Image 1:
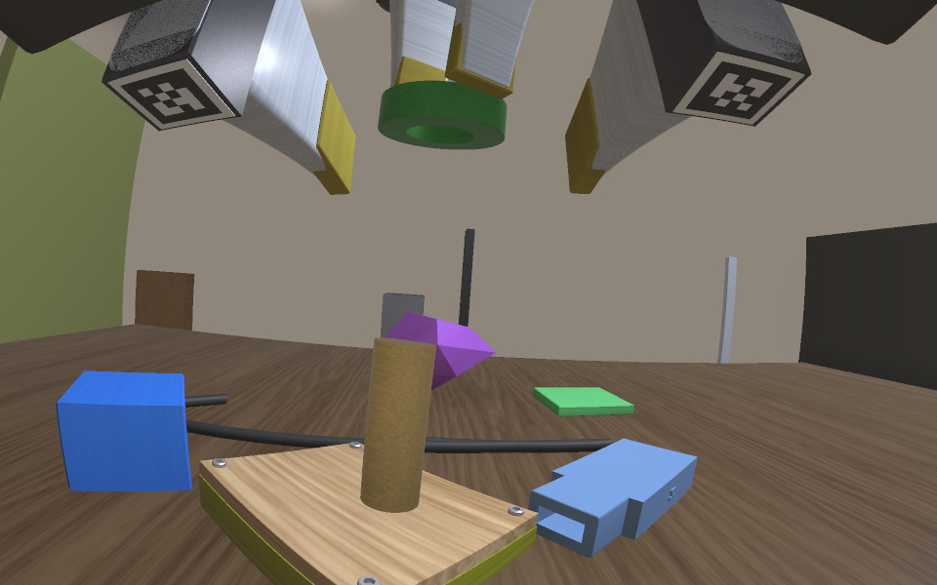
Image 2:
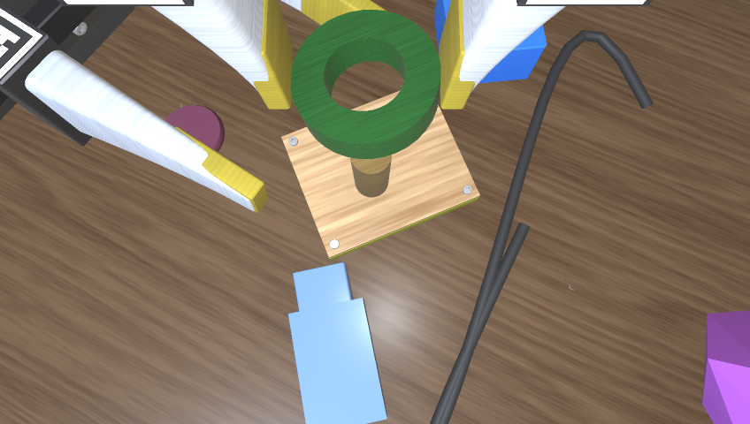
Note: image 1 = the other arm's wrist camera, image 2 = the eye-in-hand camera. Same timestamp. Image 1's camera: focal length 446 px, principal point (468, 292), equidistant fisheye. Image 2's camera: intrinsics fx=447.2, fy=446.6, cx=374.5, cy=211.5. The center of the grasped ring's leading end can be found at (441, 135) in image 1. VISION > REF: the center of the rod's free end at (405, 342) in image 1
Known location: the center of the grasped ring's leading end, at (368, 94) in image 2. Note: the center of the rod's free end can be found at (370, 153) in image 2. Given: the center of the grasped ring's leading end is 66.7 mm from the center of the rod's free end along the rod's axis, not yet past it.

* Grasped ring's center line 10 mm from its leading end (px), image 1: (443, 106)
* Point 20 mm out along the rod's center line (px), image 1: (413, 276)
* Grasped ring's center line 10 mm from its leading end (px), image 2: (364, 75)
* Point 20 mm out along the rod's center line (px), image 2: (370, 138)
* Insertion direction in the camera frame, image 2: [0.00, 0.17, 0.99]
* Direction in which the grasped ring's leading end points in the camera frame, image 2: [0.10, 0.27, 0.96]
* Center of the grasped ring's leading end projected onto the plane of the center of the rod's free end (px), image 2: (370, 159)
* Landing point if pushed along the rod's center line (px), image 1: (413, 342)
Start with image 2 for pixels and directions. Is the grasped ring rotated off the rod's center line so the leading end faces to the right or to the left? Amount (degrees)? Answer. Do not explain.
Right, 6°
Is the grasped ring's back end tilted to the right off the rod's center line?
No
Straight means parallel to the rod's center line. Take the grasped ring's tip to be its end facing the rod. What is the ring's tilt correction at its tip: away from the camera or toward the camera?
The tip needs 6° away from the camera.
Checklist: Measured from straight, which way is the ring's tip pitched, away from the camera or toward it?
The tip is pitched 6° toward the camera.
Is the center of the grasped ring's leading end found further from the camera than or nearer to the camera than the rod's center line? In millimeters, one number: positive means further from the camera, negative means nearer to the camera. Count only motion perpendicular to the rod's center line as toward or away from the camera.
-2.6
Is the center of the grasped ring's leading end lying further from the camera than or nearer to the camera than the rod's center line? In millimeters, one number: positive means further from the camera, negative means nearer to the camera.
-2.6
